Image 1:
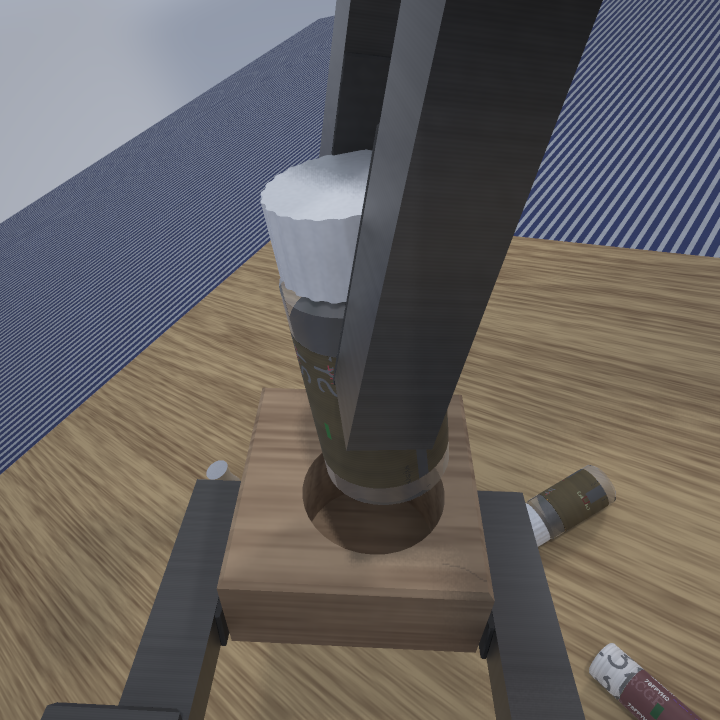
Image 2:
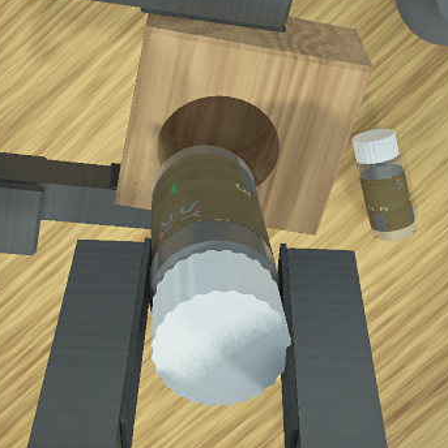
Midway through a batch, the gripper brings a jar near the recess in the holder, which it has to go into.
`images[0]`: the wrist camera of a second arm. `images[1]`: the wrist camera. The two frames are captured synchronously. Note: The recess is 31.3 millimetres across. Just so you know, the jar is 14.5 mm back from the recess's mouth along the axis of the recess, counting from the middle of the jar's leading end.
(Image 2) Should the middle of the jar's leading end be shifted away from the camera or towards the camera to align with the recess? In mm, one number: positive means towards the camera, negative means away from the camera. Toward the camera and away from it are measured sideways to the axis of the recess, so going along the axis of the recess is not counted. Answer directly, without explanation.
1.5
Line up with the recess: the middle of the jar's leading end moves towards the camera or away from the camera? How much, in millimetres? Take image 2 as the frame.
towards, 1.5 mm
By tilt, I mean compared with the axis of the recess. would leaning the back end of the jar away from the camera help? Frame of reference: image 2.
yes
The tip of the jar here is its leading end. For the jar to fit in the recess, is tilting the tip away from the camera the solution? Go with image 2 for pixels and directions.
No
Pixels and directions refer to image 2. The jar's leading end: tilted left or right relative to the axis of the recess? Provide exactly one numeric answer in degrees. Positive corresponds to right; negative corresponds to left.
-3
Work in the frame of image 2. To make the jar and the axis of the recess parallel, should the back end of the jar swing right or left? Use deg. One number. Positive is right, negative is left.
-3
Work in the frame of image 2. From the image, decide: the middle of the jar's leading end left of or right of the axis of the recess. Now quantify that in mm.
left, 3.8 mm
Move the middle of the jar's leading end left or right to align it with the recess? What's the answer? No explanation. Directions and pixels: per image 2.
right
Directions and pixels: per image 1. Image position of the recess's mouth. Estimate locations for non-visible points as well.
[373, 489]
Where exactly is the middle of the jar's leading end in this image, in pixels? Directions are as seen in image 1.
[387, 460]
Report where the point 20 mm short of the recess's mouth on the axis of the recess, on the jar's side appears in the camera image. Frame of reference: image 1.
[377, 428]
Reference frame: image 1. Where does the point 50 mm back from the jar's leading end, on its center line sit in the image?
[351, 231]
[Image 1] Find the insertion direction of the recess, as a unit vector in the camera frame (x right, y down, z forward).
[-0.01, 0.76, 0.65]
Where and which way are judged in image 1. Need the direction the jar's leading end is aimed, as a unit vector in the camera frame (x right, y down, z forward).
[0.15, 0.77, 0.62]
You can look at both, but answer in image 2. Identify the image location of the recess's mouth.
[218, 149]
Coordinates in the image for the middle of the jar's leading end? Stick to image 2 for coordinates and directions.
[203, 188]
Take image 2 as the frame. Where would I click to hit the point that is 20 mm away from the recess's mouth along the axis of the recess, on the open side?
[219, 196]
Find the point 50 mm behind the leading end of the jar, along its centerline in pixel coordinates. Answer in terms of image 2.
[218, 321]
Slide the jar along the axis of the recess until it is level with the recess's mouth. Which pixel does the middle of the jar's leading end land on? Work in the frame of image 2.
[203, 154]
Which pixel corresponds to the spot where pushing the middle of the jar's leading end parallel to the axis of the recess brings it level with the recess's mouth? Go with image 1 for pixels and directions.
[384, 503]
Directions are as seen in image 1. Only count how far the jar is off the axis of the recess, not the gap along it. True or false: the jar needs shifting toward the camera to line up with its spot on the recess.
False
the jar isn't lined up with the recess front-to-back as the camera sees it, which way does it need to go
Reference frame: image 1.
back, away from the camera
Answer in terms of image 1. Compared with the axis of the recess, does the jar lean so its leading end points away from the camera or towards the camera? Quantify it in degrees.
towards, 1 deg
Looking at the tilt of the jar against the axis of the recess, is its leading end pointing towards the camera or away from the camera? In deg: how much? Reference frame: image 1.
towards, 1 deg
